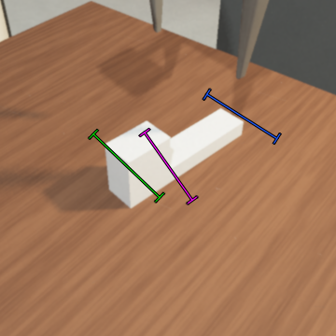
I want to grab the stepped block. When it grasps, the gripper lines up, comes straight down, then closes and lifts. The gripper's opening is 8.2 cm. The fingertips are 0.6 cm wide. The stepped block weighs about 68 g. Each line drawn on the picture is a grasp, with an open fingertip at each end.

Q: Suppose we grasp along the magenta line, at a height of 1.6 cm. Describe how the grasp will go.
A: A finger catches its edge, and pushes it aside.
